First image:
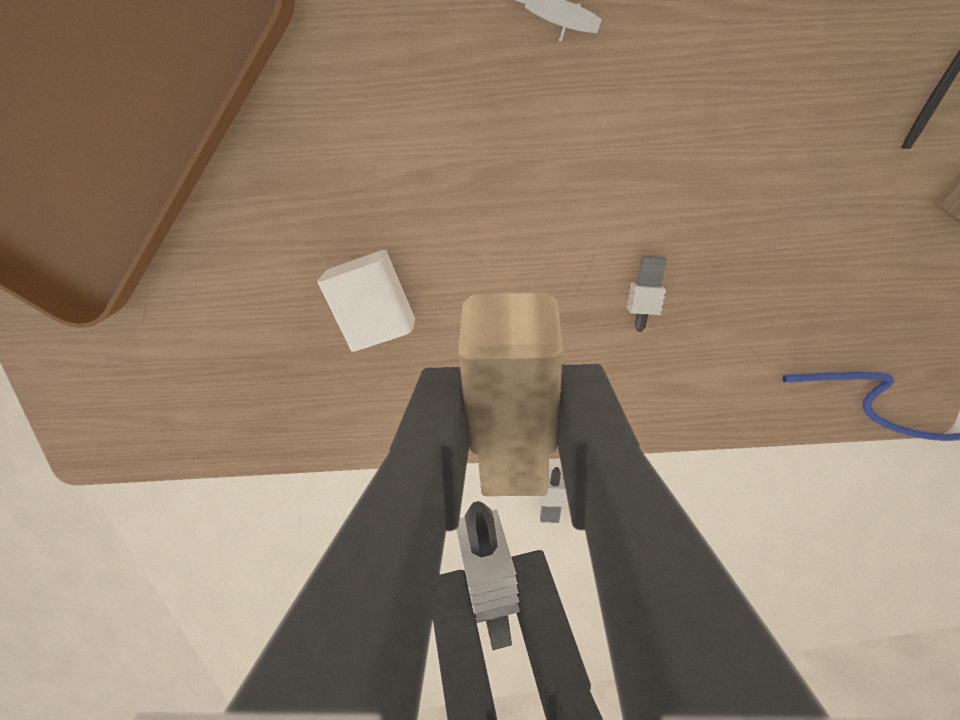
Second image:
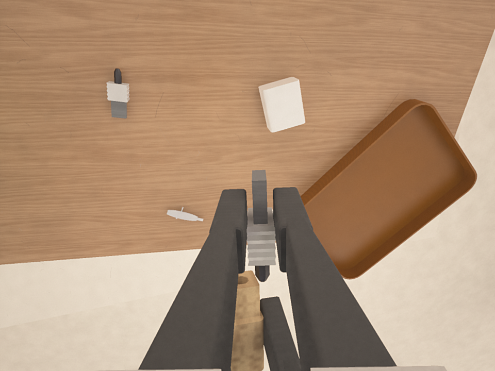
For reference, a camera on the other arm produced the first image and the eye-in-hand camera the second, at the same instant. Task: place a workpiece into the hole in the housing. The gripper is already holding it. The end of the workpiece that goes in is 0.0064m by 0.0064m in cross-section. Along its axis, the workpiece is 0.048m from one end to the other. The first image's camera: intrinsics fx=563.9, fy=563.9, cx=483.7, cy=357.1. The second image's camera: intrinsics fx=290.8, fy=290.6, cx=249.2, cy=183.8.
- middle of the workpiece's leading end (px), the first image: (477, 506)
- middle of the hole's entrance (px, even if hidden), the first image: (514, 468)
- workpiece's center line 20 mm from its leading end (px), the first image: (486, 560)
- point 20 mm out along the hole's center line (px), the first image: (515, 516)
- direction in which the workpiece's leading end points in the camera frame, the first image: [-0.10, -0.81, -0.57]
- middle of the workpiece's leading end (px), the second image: (262, 279)
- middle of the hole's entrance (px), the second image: (240, 279)
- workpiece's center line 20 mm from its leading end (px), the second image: (261, 239)
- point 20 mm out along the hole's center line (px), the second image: (239, 238)
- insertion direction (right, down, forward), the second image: [0.02, 0.98, 0.19]
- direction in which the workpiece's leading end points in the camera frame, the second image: [0.04, 0.95, 0.32]
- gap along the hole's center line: 3 mm
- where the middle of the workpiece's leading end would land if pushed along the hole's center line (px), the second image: (262, 286)
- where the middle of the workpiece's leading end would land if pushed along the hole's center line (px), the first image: (476, 499)
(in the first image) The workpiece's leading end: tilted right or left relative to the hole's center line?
left
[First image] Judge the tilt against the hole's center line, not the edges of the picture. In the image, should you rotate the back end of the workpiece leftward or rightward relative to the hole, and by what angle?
Leftward, 2°
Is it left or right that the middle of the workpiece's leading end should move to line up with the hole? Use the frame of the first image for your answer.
right
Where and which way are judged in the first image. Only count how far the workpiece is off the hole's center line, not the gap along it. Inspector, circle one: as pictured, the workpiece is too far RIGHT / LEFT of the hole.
Left
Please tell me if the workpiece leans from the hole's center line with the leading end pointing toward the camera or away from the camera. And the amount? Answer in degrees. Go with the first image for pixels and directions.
away, 7 degrees
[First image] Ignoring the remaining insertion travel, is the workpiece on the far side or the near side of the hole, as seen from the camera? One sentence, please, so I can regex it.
It is on the near side.
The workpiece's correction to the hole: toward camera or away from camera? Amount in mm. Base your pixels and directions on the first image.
Away from camera, 7 mm.
